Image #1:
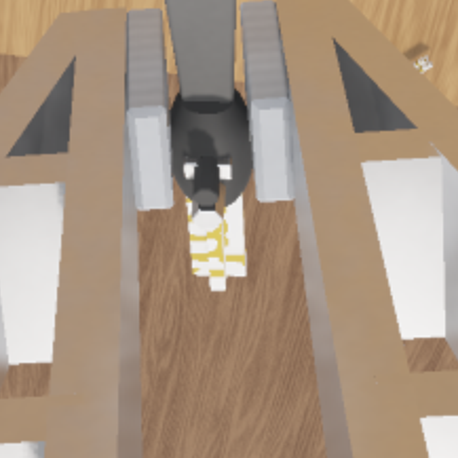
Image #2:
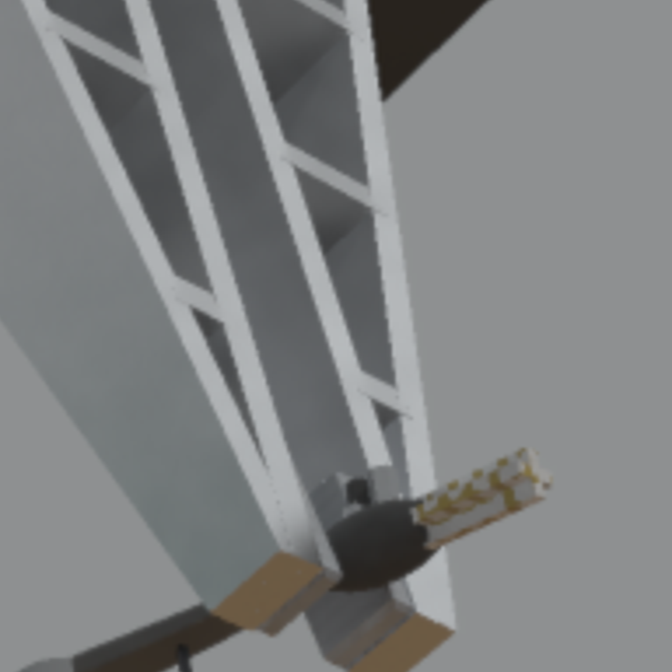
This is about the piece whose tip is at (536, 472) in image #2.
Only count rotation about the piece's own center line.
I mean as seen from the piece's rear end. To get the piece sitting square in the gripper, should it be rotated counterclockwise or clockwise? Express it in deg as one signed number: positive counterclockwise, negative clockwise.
7

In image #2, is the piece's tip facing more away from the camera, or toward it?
Toward

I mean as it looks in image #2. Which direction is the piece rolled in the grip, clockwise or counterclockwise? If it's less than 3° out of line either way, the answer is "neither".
Counterclockwise
